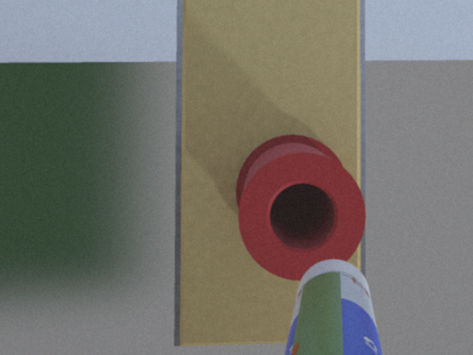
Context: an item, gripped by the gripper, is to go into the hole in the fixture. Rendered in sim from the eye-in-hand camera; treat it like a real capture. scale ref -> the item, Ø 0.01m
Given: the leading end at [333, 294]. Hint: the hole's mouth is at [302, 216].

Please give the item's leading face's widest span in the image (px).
58

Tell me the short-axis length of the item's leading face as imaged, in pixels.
57

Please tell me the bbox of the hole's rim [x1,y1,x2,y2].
[269, 183, 334, 249]

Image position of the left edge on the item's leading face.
[304, 294]

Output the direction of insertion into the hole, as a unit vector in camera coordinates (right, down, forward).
[-0.09, 0.04, 0.99]

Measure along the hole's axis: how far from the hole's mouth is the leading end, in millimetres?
Unclear from nearly end-on: about 31 to 46 mm. A side view would help.

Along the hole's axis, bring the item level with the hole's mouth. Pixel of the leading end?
[315, 248]

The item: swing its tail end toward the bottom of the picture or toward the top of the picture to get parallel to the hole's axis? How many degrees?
0°

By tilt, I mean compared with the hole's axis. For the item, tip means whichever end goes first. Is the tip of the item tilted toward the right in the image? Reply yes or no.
yes

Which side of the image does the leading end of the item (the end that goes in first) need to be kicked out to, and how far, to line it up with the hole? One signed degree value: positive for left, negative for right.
5°

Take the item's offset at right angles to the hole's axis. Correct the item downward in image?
No

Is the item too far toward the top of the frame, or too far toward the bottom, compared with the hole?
Too far toward the bottom
